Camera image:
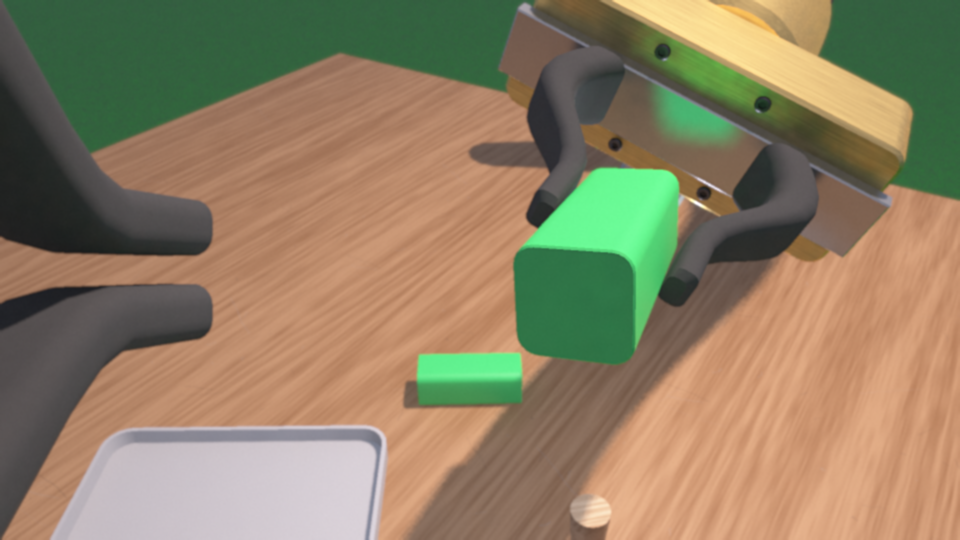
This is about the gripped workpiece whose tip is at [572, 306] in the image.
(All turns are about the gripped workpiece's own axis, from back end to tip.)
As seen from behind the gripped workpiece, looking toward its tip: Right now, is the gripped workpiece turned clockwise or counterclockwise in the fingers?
Clockwise

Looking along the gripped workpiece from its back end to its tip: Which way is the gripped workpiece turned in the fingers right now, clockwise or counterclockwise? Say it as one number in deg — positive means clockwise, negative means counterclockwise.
28

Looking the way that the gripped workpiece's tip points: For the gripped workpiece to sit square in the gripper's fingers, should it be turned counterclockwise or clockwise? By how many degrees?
28° counterclockwise

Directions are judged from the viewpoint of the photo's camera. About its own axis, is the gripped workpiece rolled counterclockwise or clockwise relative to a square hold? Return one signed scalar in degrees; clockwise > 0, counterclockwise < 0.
-28
